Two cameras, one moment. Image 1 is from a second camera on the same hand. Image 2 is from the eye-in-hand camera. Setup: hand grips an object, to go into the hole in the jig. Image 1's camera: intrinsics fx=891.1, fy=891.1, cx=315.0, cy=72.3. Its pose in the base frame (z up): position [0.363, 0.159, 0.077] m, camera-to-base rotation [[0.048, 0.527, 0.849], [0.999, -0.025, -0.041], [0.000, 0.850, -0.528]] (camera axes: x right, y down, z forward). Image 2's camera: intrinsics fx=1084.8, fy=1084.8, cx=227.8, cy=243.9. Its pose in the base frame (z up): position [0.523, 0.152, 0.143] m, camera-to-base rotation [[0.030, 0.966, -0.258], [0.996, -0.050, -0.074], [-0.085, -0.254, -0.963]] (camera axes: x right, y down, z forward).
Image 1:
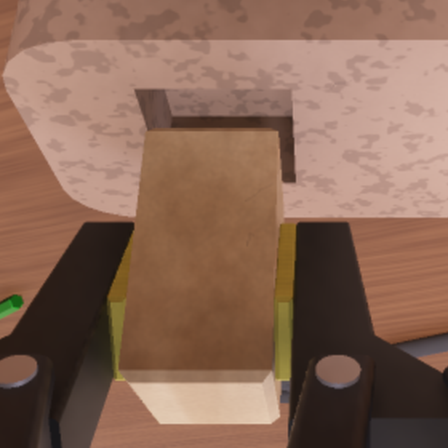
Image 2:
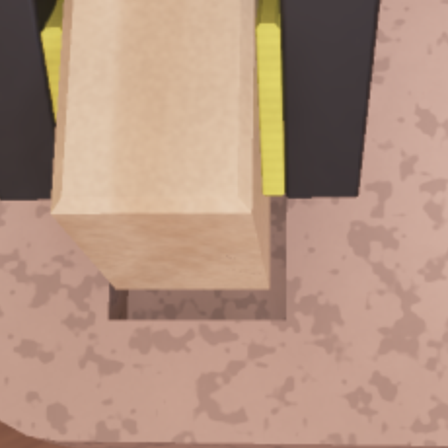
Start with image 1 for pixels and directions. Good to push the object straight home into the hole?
Yes. It's lined up and straight, so guide it straight in.
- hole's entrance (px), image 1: [222, 140]
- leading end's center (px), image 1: [221, 167]
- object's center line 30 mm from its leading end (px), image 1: [208, 374]
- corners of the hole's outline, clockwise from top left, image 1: [133, 88], [291, 88], [296, 183], [165, 183]
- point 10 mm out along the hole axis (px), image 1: [218, 201]
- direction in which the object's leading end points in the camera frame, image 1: [0.00, -0.85, 0.53]
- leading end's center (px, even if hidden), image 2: [196, 181]
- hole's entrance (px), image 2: [199, 198]
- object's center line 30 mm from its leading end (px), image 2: [159, 83]
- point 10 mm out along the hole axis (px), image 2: [190, 173]
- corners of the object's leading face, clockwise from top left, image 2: [136, 87], [261, 85], [259, 281], [128, 281]
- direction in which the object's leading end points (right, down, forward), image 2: [0.09, 0.25, 0.96]
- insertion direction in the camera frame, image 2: [0.08, 0.25, 0.96]
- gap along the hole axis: 4.7 mm
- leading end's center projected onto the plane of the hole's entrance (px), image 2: [200, 193]
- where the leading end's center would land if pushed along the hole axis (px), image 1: [223, 138]
